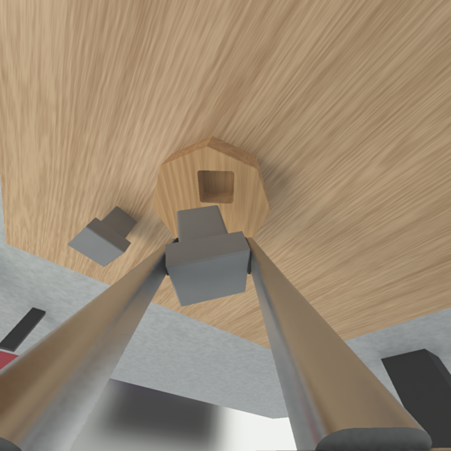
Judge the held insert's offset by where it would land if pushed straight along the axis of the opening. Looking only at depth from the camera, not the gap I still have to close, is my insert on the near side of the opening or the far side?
It's on the far side.

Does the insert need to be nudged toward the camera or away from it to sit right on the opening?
Toward it

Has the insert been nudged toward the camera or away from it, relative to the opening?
Away from it

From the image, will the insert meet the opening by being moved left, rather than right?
No

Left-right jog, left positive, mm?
-5 mm

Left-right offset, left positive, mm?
5 mm

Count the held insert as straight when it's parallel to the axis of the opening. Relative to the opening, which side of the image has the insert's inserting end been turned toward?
Left

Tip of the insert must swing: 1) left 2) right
2

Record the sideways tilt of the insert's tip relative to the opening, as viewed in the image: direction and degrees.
Left, 19°
